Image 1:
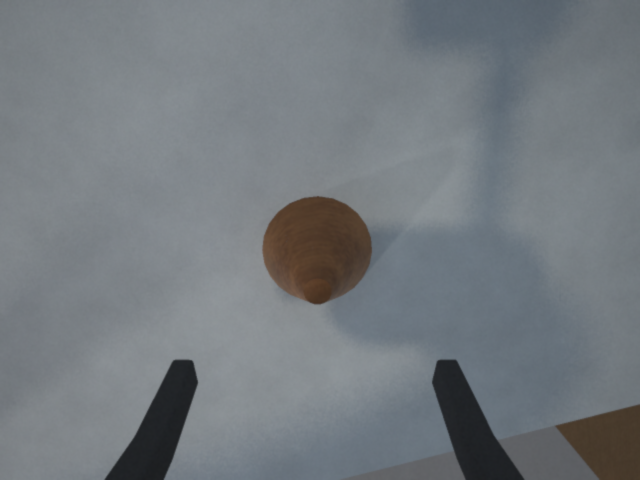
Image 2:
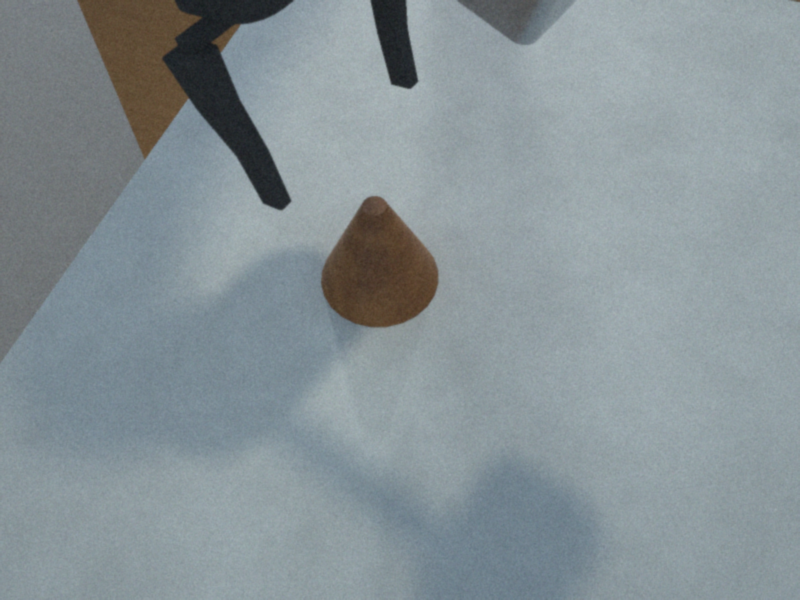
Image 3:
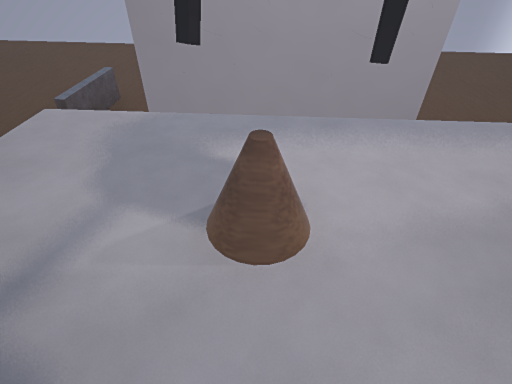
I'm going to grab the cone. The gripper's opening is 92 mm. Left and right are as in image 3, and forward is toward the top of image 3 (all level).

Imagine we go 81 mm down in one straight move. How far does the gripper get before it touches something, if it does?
All the way
